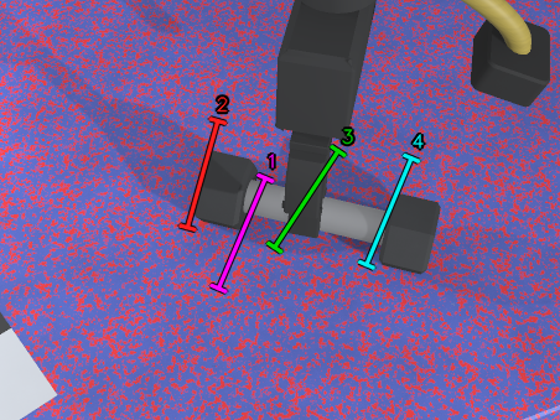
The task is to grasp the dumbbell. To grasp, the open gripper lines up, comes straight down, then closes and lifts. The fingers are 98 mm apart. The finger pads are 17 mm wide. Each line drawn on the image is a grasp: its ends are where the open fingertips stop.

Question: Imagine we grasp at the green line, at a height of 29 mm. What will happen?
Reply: It slips out of the fingers as they lift.
